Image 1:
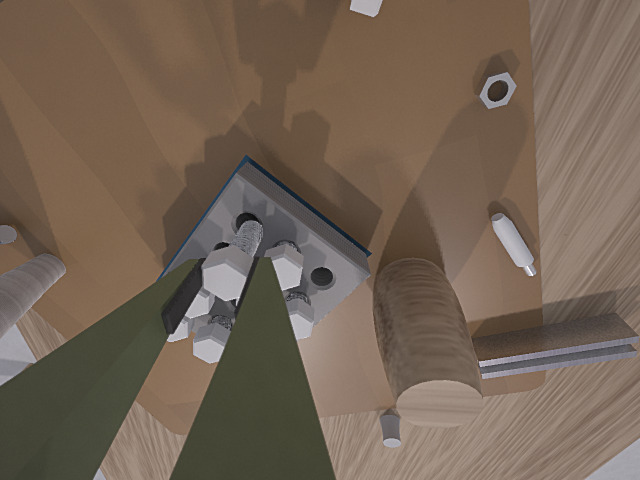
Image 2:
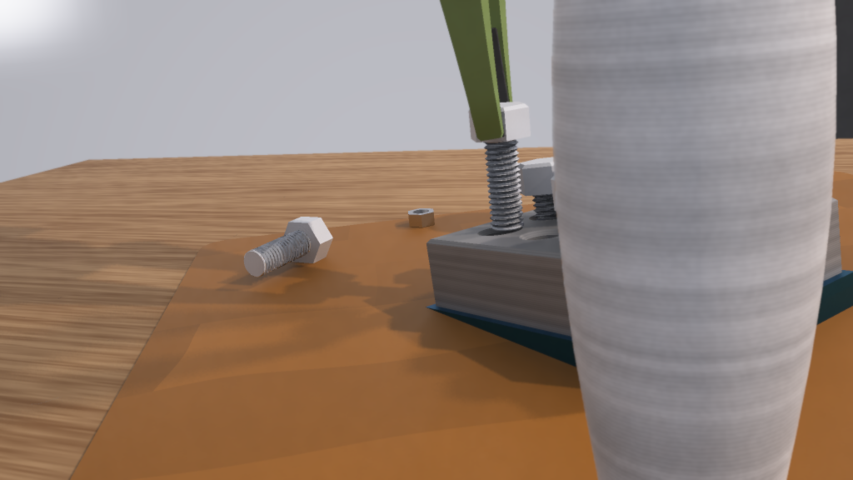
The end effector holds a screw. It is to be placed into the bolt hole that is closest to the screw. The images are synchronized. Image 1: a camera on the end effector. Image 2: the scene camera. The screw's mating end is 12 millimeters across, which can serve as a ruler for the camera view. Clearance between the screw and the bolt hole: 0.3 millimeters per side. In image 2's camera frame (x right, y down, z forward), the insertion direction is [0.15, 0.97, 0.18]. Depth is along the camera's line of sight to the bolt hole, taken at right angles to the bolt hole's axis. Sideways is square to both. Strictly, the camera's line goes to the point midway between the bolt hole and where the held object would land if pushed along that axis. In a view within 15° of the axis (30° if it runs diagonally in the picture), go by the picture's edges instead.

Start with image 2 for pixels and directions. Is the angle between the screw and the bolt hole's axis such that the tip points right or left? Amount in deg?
Left, 3°
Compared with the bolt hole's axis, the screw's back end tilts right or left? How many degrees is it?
Right, 3°
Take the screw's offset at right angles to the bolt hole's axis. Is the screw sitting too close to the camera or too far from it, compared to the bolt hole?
Too far
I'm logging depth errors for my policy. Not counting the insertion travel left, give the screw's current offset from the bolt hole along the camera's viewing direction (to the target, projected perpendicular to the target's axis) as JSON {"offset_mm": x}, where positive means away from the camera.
{"offset_mm": 2}
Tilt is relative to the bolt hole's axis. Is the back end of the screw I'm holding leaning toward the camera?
Yes.
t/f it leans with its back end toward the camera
true
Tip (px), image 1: (252, 230)
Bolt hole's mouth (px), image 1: (246, 225)
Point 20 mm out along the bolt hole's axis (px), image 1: (236, 243)
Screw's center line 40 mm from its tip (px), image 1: (226, 278)
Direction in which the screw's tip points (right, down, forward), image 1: [0.08, -0.51, 0.86]
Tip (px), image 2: (507, 226)
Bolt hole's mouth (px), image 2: (499, 230)
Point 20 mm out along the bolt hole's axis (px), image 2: (492, 174)
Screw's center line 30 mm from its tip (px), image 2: (500, 142)
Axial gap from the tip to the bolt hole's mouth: 1 mm
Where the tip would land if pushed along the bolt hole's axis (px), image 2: (507, 228)
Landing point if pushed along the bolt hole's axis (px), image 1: (252, 229)
